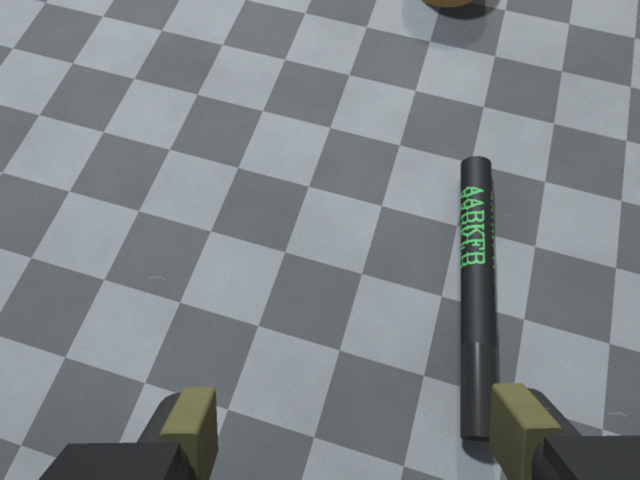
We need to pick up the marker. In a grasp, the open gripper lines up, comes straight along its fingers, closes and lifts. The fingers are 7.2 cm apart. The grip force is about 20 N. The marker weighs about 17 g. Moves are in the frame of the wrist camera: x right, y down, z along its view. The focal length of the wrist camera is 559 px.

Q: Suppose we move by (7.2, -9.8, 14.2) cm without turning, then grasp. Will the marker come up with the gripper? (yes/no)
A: no

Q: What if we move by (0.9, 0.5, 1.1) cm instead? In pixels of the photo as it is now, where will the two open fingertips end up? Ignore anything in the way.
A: (257, 425) and (511, 421)

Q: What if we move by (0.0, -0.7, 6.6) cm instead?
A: (249, 345) and (437, 342)
